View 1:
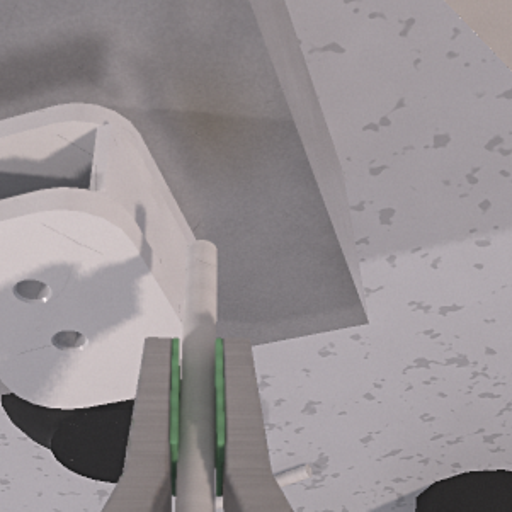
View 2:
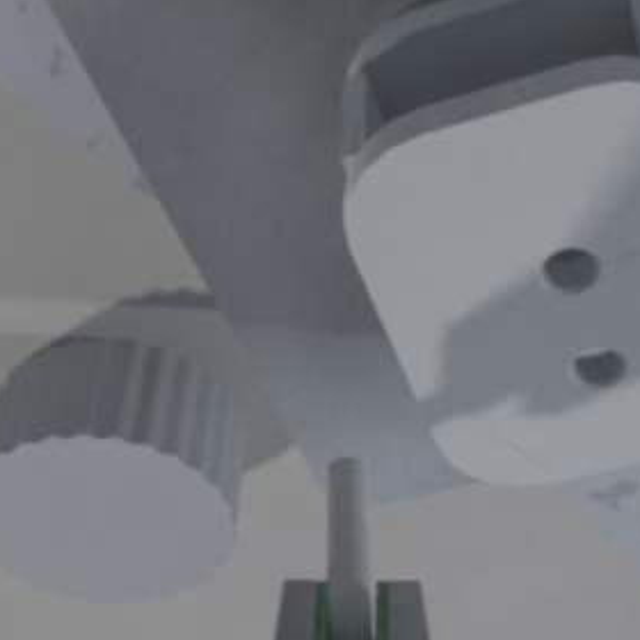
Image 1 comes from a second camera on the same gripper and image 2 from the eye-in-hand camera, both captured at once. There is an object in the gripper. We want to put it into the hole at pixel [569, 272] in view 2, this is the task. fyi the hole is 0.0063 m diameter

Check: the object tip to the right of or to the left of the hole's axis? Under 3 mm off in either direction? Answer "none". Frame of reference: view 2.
Left
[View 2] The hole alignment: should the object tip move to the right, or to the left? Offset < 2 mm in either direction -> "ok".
Right
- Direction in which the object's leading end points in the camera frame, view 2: [-0.02, -0.68, 0.73]
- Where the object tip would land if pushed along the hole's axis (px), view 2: (346, 452)
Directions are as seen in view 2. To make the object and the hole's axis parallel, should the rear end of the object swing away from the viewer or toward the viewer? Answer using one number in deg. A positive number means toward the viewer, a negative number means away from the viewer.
+2.7
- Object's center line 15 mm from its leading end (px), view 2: (348, 566)
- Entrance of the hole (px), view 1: (69, 341)
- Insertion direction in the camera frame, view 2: [0.01, -0.65, 0.76]
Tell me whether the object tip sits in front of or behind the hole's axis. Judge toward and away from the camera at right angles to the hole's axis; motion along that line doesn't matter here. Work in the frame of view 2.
Behind
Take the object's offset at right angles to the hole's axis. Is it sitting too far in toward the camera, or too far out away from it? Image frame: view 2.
Too far out away from it
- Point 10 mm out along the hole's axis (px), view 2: (582, 330)
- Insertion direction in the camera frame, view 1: [0.01, -0.66, 0.75]
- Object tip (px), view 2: (346, 469)
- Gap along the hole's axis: 3.0 mm
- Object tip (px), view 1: (201, 250)
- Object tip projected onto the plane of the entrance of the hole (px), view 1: (201, 237)
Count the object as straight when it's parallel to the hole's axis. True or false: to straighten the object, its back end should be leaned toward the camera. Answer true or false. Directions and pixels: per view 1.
false
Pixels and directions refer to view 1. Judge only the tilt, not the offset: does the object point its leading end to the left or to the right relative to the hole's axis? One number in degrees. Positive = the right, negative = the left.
+1.5
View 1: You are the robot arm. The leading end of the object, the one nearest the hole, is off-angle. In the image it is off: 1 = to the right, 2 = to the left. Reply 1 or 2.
1
